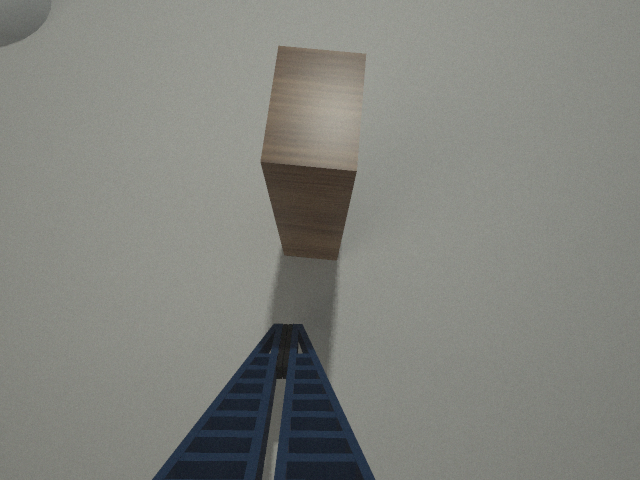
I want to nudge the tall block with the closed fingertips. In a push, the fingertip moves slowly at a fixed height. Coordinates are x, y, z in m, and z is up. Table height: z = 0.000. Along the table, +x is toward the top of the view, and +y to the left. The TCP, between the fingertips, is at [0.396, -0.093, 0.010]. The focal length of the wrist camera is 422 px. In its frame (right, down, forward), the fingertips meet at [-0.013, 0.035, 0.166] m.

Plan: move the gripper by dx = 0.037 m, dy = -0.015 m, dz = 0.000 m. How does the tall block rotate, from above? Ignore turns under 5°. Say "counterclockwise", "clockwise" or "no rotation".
counterclockwise

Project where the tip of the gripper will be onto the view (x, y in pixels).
[326, 239]
